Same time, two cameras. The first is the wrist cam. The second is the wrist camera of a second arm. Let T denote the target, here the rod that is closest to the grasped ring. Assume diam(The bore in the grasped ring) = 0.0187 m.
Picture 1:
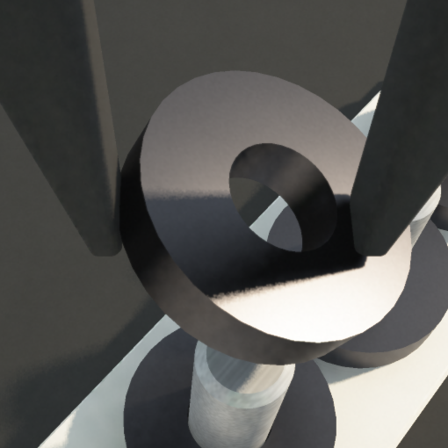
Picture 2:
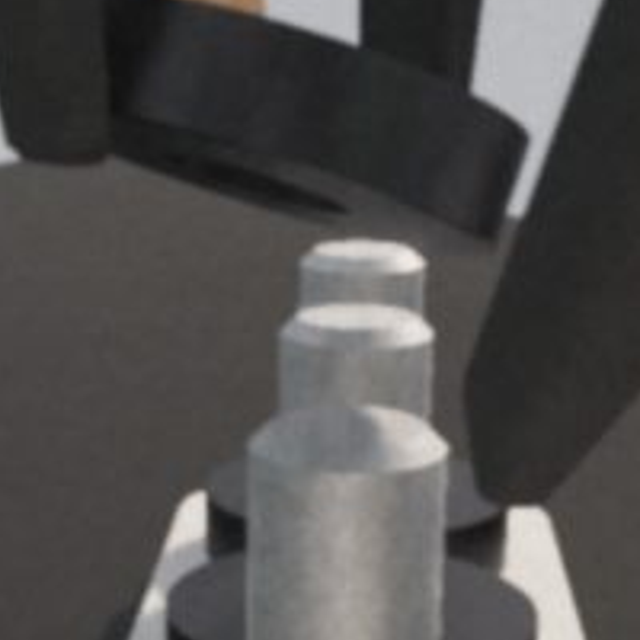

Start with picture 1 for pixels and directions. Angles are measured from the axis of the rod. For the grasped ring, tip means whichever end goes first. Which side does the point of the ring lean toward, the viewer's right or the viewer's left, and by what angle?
The viewer's left, 21°
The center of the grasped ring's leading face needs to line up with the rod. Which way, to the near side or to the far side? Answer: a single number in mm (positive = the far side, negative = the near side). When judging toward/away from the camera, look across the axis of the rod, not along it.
-13.4
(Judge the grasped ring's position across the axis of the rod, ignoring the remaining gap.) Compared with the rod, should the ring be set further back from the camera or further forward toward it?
Further forward
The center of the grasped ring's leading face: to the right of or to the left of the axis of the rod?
Left
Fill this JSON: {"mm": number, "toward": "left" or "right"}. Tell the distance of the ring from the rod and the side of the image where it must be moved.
{"mm": 3.6, "toward": "right"}
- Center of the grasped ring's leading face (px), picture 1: (252, 227)
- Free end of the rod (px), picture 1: (245, 355)
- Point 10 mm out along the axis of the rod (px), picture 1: (251, 333)
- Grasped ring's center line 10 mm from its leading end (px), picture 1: (282, 197)
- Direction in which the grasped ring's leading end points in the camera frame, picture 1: [-0.41, 0.45, 0.79]
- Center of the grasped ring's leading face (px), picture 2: (255, 183)
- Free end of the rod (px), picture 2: (347, 424)
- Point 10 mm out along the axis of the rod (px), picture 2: (350, 316)
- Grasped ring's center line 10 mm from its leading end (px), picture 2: (288, 81)
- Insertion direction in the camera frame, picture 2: [0.02, 0.96, 0.27]
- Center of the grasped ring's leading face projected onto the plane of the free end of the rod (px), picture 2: (252, 394)
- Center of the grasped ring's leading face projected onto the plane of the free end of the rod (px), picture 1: (241, 283)
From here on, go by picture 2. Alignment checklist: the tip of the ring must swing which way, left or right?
right
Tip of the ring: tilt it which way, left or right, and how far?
17° to the right
